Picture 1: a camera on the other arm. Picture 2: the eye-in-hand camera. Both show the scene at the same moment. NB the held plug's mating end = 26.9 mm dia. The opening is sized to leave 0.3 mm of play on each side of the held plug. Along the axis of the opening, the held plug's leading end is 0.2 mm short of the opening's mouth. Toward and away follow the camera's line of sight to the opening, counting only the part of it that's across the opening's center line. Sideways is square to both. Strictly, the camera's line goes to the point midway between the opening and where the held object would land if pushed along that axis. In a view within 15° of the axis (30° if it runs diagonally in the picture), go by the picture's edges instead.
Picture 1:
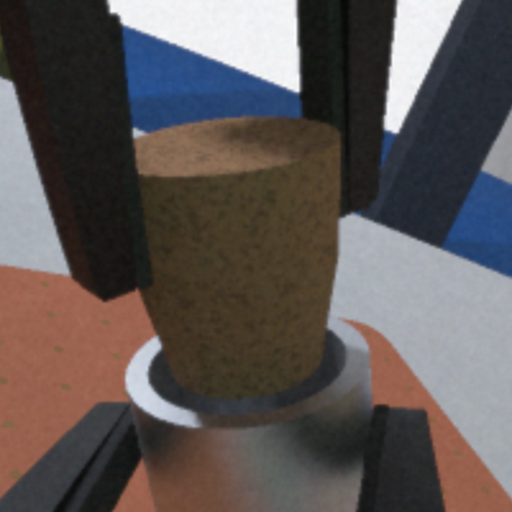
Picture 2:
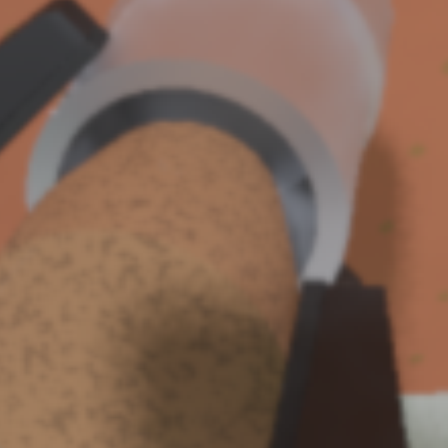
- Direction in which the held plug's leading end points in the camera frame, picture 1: [0.00, 0.89, 0.45]
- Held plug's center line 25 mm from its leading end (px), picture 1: (227, 180)
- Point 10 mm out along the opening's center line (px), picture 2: (164, 261)
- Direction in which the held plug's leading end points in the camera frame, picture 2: [0.00, -0.41, 0.91]
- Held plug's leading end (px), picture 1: (247, 359)
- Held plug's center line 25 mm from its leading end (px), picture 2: (131, 349)
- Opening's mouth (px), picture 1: (246, 359)
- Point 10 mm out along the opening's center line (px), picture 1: (238, 292)
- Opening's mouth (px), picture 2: (184, 212)
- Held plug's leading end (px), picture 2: (183, 214)
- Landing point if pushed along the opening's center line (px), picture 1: (247, 360)
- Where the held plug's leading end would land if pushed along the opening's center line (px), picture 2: (184, 213)
